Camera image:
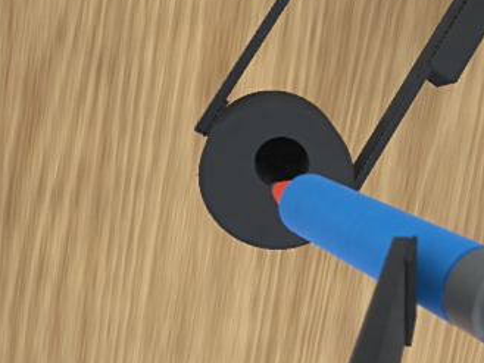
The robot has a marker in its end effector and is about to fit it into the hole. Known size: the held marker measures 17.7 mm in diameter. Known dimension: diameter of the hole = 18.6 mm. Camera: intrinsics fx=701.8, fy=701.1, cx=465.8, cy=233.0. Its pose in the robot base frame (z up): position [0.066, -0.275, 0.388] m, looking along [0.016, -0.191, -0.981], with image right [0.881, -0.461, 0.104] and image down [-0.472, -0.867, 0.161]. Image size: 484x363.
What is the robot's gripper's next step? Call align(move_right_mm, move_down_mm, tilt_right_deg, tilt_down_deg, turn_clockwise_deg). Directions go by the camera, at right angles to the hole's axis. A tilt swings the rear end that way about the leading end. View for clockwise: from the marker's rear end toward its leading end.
align(4.1, -1.8, -22, -1, 0)
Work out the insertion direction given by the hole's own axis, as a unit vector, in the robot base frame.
[-0.09, 0.21, -0.97]
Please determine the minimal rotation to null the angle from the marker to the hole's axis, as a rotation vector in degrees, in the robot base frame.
[-10, -19, -3]
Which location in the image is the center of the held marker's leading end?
(272, 186)
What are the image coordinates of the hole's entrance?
(282, 163)
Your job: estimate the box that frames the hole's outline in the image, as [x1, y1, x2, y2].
[254, 136, 309, 189]
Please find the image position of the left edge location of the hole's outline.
(254, 164)
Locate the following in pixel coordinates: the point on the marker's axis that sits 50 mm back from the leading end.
(351, 225)
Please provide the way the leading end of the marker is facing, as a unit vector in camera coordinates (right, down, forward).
[-0.61, -0.25, 0.75]
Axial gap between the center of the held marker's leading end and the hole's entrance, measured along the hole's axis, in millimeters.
Unclear when looking along the axis: about 13 to 39 mm. A side view would settle it.
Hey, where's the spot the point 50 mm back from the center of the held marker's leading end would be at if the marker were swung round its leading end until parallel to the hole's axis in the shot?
(277, 233)
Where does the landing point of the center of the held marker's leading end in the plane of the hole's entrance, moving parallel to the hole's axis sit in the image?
(270, 169)
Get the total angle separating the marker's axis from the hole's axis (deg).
22°
